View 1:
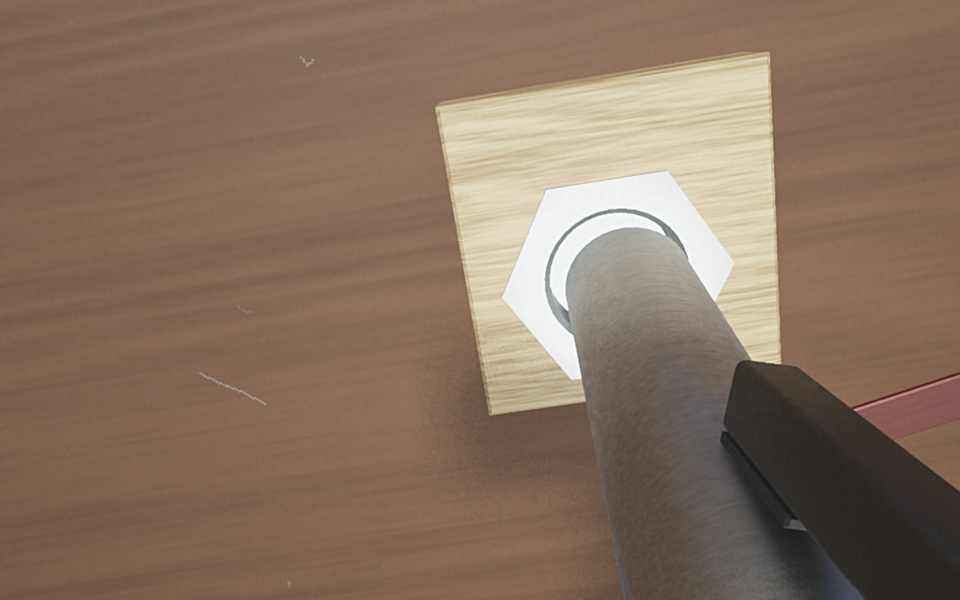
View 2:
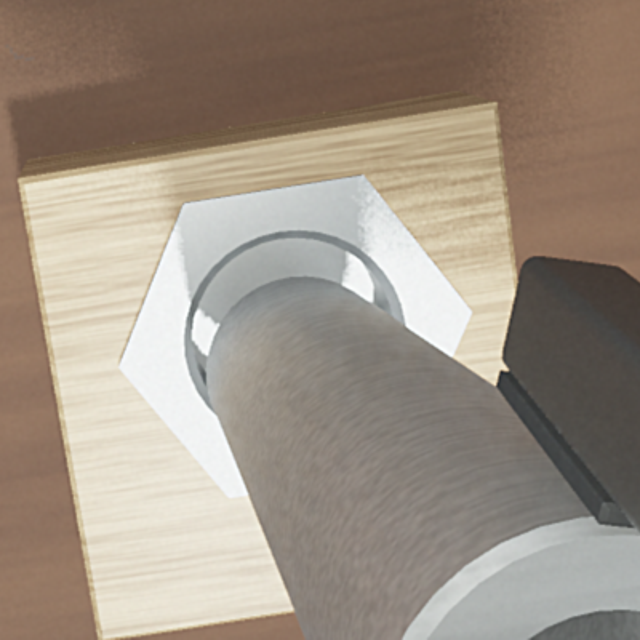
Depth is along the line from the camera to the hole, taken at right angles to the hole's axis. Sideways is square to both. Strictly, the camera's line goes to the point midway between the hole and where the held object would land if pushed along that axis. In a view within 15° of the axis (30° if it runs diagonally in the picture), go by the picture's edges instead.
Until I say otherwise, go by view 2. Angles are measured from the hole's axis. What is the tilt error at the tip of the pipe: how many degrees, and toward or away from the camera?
4.9° away from the camera
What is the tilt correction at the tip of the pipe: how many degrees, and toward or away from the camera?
4.9° toward the camera
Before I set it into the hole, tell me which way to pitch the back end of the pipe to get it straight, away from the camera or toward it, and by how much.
Away from the camera by 4.9°
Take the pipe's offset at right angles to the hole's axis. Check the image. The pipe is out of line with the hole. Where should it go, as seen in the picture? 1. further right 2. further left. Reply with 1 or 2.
1
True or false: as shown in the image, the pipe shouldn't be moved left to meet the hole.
True
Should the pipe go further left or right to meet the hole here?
right
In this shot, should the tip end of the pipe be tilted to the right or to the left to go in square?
It should be tilted to the right.
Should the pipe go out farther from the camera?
No
